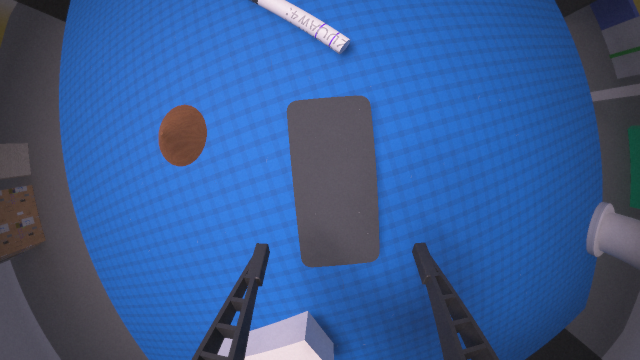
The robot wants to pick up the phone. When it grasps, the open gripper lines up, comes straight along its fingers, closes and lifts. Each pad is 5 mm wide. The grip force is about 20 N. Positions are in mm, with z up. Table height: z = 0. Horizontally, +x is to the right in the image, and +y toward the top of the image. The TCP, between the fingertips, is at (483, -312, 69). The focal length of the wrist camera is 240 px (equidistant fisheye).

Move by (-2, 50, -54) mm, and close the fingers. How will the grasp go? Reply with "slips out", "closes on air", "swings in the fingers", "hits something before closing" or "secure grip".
closes on air

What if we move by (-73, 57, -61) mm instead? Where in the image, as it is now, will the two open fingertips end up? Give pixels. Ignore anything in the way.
(203, 152) and (299, 150)

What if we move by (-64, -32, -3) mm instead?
(187, 280) and (305, 293)

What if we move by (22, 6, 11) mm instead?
(305, 246) and (454, 241)

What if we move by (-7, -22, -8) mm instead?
(263, 274) and (394, 275)

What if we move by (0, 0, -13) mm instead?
(274, 240) and (405, 239)

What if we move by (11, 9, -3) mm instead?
(289, 232) and (429, 230)

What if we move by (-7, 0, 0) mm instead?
(257, 247) and (401, 247)

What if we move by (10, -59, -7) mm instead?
(293, 321) and (411, 317)
